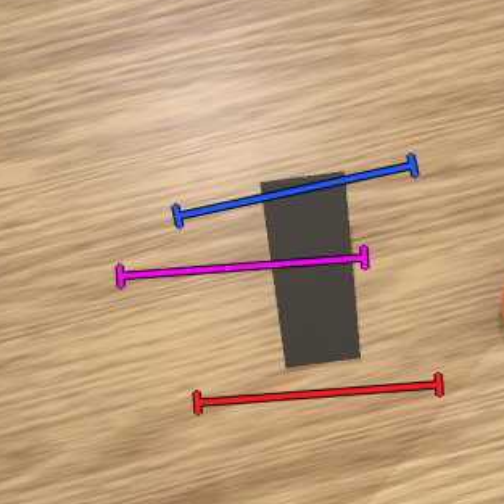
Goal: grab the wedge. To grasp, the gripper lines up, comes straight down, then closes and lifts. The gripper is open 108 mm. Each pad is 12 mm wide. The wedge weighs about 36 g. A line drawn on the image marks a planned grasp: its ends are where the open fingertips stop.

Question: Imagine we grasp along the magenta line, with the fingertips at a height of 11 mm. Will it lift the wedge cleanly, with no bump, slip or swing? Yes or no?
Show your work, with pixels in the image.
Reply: Open fingertips: (120, 276) and (364, 257)
Way in: clear.
The fingers overlap it by 8 mm from their tips.
Width at the pads: 34 mm
Once gripped, the pads press on it head-on.
Weight: about 36 g
Center of mass: (309, 254), 4 mm horizontally from the middle of where it's gripped
The pads can hold that.
Answer: Yes
